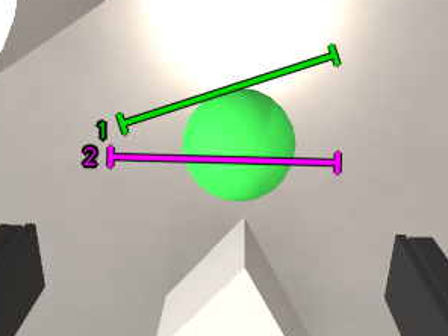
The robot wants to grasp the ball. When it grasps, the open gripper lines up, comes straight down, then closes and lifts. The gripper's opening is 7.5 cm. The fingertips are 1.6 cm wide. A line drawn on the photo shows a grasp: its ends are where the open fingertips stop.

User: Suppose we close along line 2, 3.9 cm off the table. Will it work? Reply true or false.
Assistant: false
